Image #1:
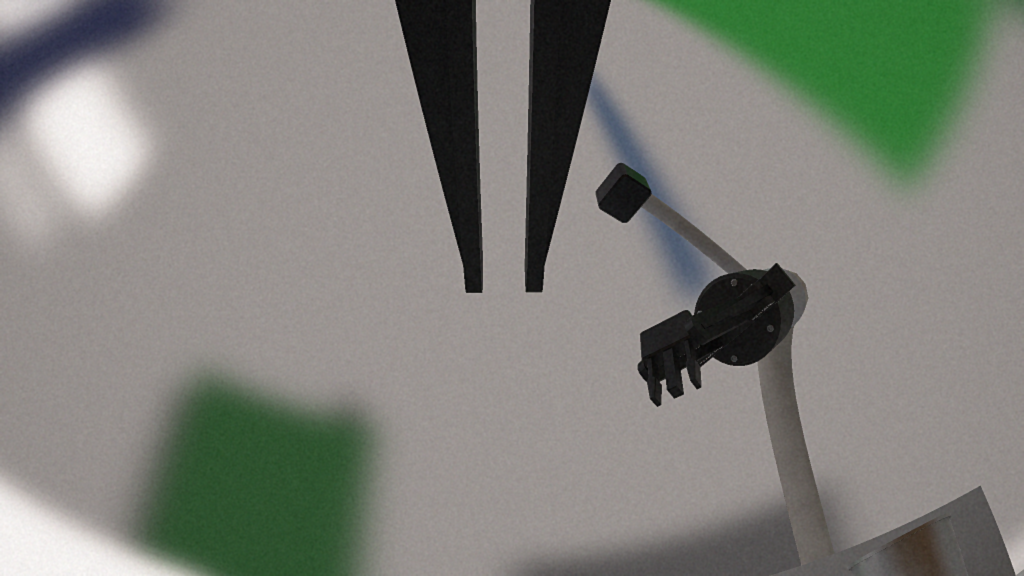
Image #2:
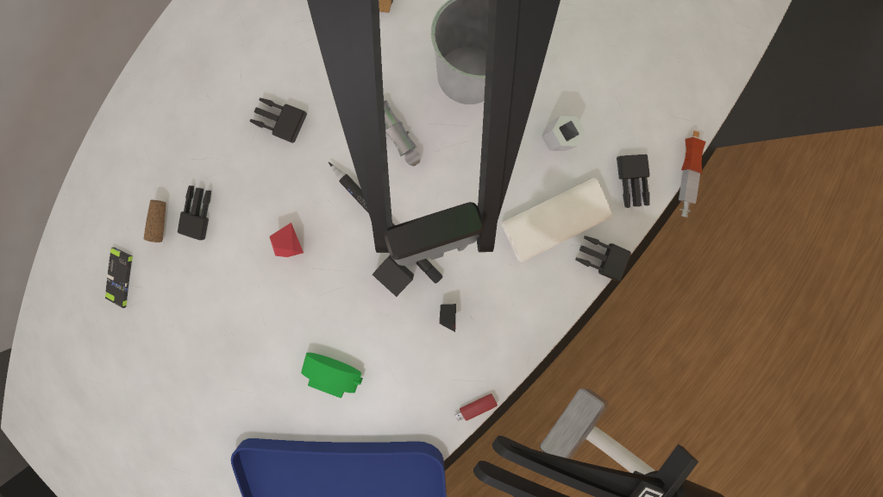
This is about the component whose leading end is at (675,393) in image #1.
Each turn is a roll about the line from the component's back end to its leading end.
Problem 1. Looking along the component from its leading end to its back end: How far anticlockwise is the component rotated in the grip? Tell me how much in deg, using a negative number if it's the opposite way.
-18
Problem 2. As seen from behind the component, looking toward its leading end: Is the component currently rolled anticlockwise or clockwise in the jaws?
Anticlockwise
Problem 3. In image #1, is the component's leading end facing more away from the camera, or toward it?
Toward
